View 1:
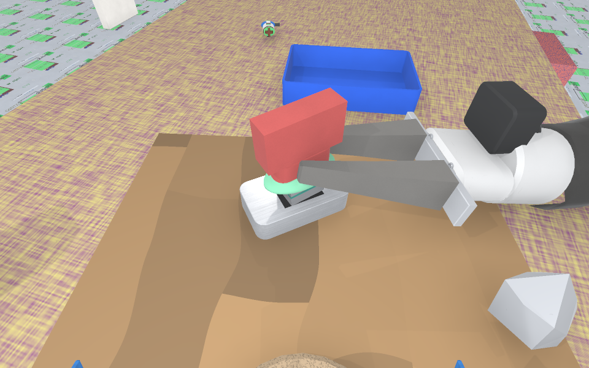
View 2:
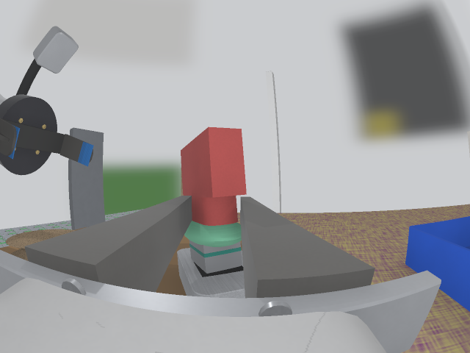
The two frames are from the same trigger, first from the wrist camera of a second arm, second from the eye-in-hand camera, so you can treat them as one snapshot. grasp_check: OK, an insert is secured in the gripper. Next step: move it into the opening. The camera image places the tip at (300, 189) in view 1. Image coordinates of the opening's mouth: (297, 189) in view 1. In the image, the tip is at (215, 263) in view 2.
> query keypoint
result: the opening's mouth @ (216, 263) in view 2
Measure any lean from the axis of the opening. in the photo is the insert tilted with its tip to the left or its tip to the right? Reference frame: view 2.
right

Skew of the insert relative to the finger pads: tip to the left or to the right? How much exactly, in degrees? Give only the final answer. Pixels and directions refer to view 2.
right, 5 degrees

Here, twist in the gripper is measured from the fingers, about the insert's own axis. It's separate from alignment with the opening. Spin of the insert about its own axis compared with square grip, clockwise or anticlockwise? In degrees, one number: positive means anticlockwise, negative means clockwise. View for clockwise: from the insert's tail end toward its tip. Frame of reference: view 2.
26

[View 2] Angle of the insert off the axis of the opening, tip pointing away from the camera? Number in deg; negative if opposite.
-3

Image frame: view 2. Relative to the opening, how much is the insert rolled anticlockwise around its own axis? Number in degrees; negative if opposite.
6

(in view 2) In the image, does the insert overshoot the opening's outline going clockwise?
No.
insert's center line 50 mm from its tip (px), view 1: (299, 140)
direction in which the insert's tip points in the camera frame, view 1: [0.03, 0.65, 0.76]
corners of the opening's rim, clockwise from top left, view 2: (191, 258), (227, 253), (246, 269), (202, 277)
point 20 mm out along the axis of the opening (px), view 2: (215, 233)
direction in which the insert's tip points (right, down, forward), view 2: [0.07, 1.00, -0.06]
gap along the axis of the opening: 1.1 mm
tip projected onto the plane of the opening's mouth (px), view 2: (215, 265)
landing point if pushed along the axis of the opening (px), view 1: (300, 189)

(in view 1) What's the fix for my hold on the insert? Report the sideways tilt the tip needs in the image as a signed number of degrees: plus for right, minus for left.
-2°

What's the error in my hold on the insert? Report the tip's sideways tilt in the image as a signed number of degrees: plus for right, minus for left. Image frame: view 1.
2°
